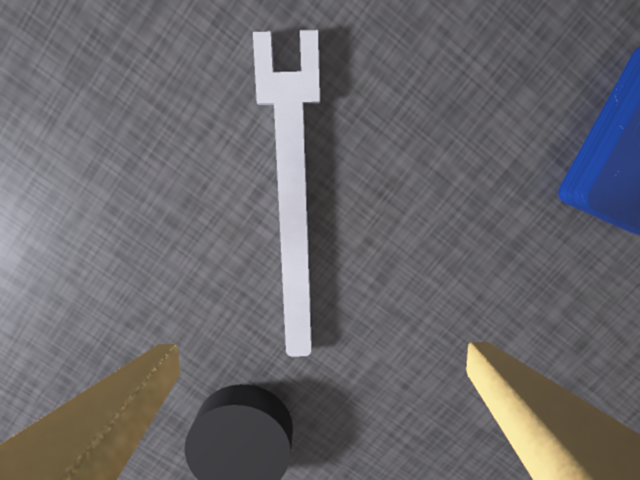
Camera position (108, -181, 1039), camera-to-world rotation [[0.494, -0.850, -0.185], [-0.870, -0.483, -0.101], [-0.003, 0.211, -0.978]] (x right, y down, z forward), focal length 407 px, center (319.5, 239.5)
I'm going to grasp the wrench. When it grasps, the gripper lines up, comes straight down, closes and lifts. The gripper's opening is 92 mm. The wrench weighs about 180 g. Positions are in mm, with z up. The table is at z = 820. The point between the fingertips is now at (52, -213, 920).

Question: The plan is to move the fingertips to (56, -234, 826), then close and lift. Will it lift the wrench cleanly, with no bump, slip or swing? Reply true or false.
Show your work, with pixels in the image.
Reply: Open fingertips: (274, 285) and (442, 283)
Their height above the table: 6 mm
Way in: clear.
The fingers overlap it by 3 mm from their tips.
They meet a corner or a slope.
That's too steep for friction to hold.
Answer: false

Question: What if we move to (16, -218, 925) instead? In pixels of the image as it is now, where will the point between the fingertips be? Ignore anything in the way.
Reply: (280, 460)

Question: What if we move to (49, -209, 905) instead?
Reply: (310, 338)
